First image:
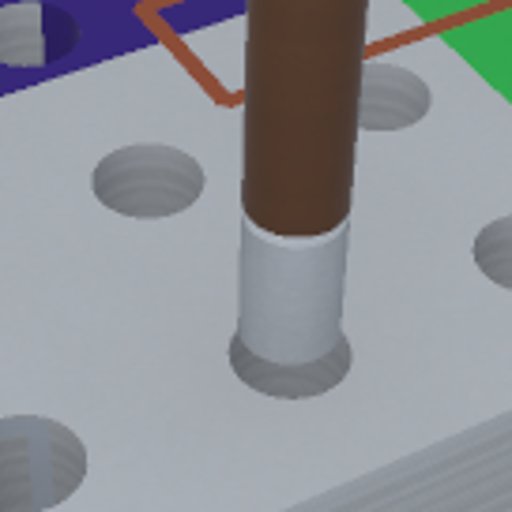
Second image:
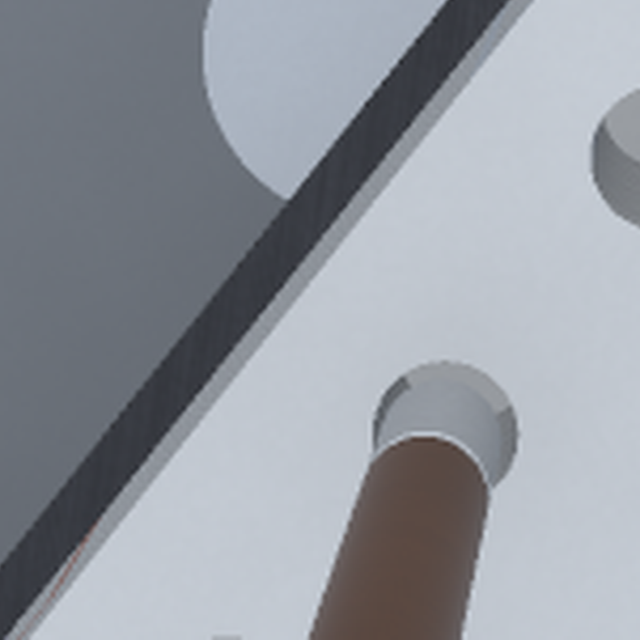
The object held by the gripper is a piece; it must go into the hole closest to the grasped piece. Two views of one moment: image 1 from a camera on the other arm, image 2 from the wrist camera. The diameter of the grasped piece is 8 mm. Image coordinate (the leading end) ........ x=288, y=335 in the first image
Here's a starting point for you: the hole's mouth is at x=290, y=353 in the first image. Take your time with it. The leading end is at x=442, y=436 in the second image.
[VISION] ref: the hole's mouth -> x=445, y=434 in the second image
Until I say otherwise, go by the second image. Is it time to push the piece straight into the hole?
Yes. It's lined up and straight, so guide it straight in.
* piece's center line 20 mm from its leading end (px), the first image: x=299, y=142
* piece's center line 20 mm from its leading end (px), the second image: x=416, y=527
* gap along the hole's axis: 2.7 mm
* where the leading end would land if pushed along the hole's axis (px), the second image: x=445, y=424
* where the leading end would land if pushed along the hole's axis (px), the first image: x=287, y=358

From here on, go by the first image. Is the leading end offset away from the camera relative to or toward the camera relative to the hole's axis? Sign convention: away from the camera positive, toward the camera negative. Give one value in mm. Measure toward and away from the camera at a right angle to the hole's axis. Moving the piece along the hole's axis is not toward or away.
-0.6
